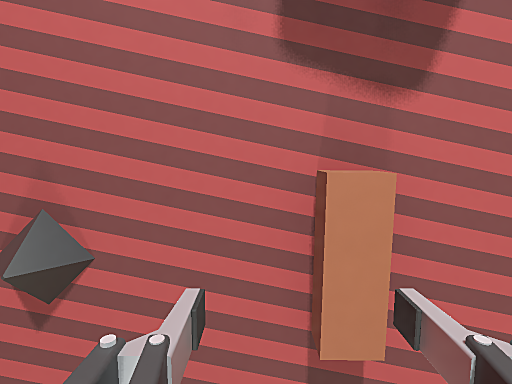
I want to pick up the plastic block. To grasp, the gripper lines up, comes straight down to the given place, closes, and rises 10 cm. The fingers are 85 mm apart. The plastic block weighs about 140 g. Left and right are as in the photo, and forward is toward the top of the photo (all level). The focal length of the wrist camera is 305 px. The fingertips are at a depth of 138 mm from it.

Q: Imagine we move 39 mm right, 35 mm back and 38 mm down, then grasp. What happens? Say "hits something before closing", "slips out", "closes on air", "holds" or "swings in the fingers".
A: closes on air

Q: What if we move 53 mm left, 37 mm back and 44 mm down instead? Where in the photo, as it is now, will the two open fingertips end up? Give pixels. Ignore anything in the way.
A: [132, 327] and [271, 327]

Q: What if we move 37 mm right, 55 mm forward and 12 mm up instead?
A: [291, 187] and [509, 187]

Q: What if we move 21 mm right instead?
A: [252, 306] and [441, 306]
